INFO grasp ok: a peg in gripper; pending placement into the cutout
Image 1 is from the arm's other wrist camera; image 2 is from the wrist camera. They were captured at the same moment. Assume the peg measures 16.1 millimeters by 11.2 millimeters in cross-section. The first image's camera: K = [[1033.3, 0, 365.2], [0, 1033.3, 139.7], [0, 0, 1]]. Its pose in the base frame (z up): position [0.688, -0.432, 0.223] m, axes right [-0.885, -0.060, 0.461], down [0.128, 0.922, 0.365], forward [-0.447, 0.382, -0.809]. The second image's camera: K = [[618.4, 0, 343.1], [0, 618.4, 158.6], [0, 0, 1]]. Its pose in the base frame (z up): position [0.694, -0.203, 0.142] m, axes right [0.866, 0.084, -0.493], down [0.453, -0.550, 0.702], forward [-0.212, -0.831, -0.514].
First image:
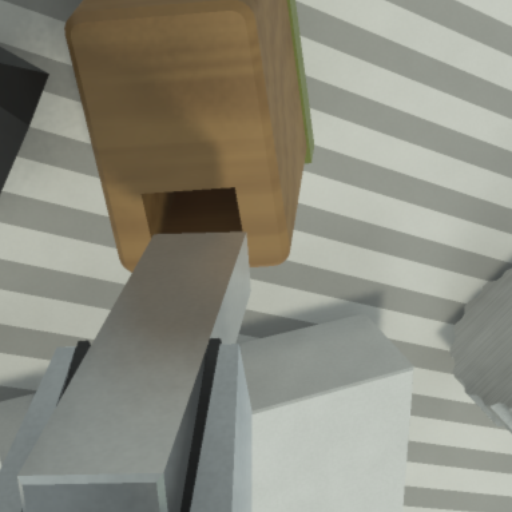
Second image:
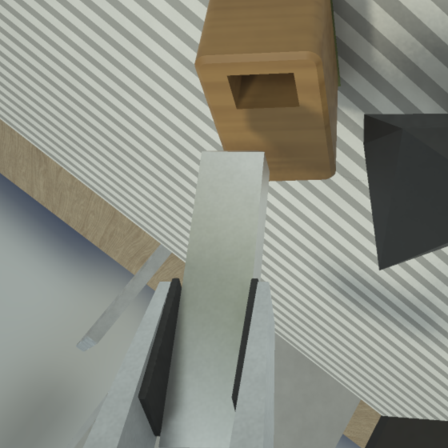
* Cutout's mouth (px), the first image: (193, 220)
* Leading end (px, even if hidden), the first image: (203, 261)
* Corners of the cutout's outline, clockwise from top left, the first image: (141, 193), (235, 187), (245, 246), (154, 252)
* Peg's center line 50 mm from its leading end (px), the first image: (136, 420)
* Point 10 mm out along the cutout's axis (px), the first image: (184, 248)
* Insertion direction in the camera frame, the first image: [0.02, -0.46, 0.89]
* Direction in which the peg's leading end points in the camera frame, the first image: [0.02, -0.30, 0.95]
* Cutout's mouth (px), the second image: (264, 91)
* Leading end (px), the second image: (236, 159)
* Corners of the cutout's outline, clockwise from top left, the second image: (226, 75), (293, 72), (299, 106), (236, 109)
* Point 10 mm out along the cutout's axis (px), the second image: (260, 118)
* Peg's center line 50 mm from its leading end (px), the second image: (214, 354)
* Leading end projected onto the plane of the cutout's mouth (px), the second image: (245, 102)
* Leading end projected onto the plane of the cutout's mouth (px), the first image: (221, 200)
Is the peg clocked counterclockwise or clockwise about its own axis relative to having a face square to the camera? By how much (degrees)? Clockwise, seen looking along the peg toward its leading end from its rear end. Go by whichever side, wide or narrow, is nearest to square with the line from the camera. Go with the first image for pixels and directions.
Counterclockwise, 26°
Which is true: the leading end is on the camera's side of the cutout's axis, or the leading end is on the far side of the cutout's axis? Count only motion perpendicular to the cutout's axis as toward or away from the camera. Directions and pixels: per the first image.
Camera's side
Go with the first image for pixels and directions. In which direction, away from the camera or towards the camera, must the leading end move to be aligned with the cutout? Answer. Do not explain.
Away
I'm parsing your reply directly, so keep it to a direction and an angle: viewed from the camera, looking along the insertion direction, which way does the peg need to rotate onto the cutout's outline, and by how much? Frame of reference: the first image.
counterclockwise 3°
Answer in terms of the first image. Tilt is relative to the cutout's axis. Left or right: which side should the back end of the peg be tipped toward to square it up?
Right
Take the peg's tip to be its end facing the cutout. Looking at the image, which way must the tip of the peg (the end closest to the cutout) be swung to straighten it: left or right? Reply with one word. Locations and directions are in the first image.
left
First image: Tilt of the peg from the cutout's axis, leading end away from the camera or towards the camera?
Away
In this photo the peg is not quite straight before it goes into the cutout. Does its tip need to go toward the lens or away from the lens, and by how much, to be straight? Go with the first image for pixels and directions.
Toward the lens, 10°
